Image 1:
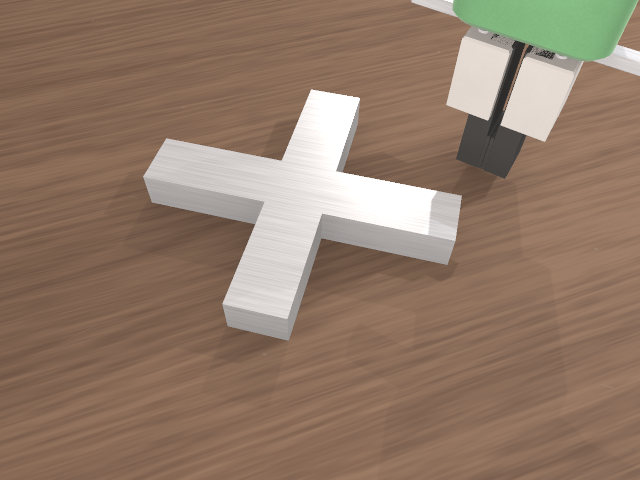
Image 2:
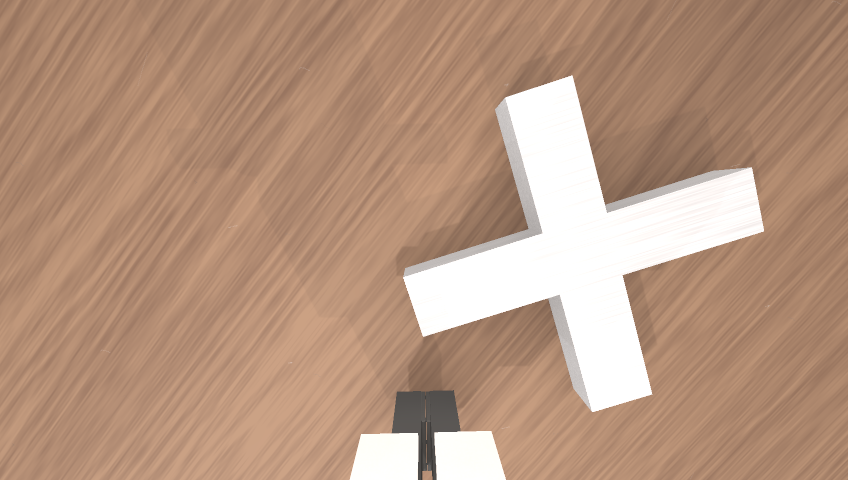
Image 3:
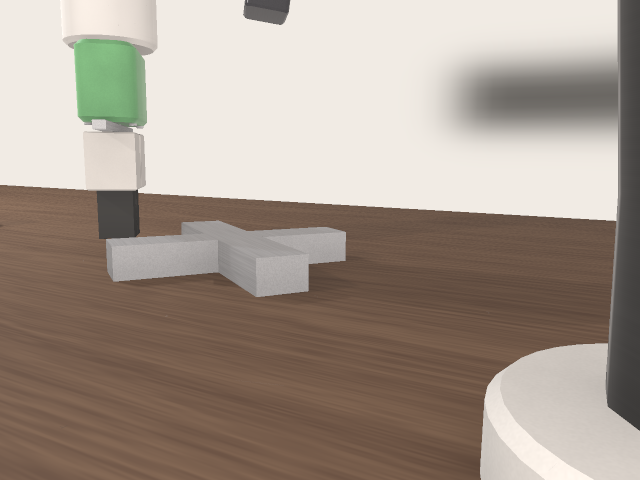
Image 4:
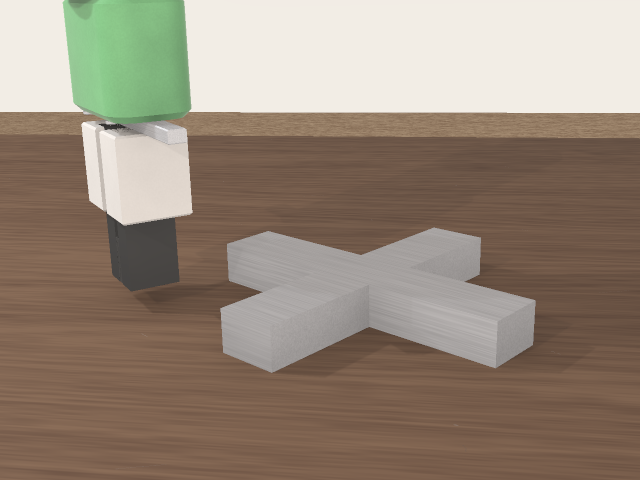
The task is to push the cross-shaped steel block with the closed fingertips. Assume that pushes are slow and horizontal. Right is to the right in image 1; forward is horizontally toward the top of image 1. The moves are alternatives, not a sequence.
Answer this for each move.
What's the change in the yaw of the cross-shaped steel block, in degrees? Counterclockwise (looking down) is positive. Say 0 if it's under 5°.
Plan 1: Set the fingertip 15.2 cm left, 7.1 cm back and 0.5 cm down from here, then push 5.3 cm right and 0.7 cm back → 28
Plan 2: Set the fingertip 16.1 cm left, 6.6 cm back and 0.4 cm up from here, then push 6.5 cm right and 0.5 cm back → 29
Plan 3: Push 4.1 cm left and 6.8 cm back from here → -26
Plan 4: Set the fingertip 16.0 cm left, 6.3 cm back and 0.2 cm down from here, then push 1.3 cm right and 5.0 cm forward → -22
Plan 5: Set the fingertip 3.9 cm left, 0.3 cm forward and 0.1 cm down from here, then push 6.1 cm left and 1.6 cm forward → 27
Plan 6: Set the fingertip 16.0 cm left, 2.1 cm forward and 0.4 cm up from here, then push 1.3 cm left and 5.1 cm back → 27
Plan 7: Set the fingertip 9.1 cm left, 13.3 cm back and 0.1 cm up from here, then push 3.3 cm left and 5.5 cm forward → -25
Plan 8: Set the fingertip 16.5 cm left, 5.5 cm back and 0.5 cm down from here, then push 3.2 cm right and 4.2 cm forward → -25
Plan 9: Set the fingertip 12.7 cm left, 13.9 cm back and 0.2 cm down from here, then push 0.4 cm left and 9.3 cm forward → -25
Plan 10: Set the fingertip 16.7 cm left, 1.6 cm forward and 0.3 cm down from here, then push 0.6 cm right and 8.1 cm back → 45
